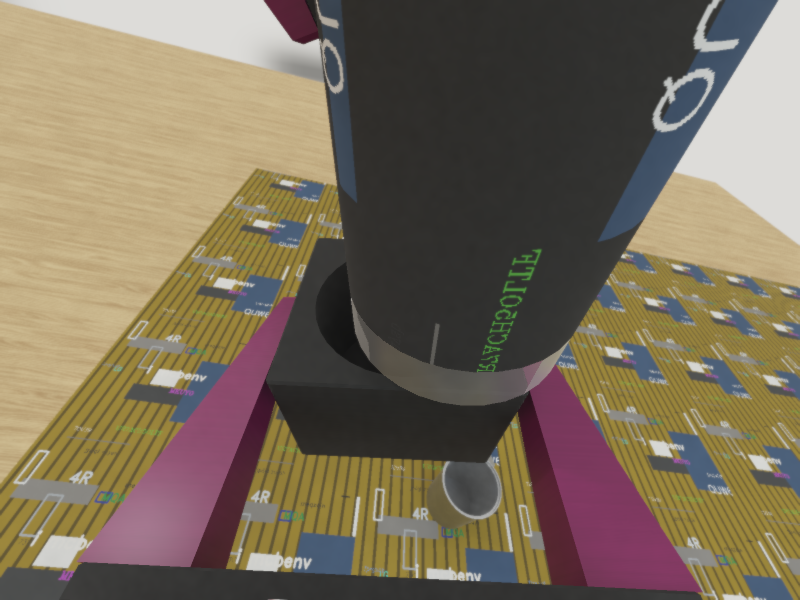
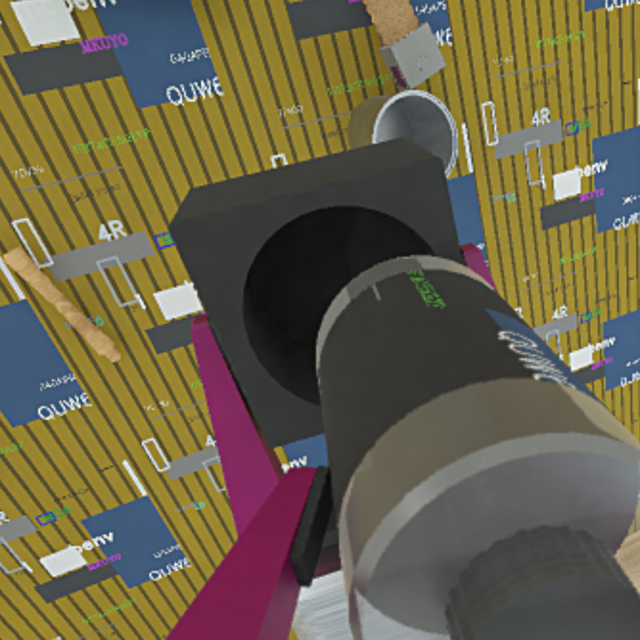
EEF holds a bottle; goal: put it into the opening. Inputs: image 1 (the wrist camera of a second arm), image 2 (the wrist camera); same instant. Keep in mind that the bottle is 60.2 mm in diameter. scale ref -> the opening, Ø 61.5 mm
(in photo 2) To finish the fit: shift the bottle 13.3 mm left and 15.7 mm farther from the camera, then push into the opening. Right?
No. That move goes the wrong way. Shift the bottle 13.3 mm left and 15.7 mm closer to the camera. Then guide it straight in.

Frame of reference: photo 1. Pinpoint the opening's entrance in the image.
(404, 300)

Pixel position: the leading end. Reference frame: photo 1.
(454, 316)

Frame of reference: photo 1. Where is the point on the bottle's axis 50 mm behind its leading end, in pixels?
(488, 144)

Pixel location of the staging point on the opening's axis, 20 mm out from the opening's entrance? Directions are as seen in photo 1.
(407, 254)

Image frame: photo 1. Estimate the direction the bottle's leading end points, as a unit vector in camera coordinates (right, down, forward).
[-0.02, 0.71, 0.71]

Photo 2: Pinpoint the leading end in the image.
(418, 356)

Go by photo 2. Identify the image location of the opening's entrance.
(353, 317)

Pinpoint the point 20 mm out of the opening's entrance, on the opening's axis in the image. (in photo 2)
(361, 341)

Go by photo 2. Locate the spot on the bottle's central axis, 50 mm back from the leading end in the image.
(455, 434)

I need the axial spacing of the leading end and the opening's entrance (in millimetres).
8.5 mm

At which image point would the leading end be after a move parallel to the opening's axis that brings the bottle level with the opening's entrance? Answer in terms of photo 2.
(413, 346)

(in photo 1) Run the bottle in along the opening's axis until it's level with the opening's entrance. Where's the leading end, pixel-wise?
(450, 333)
